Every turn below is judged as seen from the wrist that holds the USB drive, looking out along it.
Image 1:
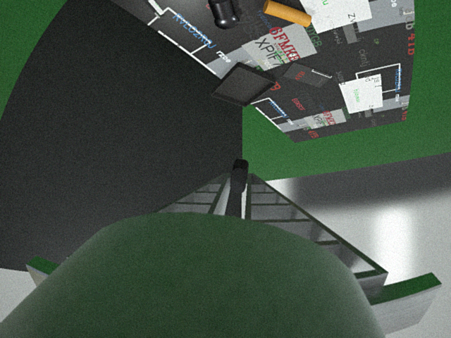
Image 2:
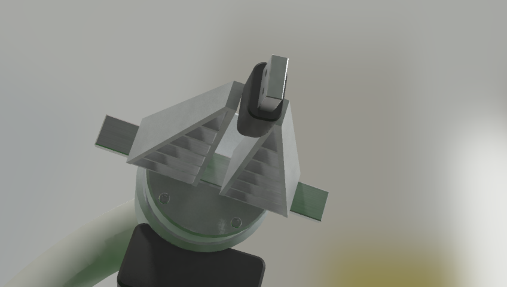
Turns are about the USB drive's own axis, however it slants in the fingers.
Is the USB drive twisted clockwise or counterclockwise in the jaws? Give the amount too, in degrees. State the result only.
8.5 degrees clockwise

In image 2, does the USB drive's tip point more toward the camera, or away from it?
Toward

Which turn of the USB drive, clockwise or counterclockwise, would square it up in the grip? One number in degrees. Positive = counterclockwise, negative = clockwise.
+8.5
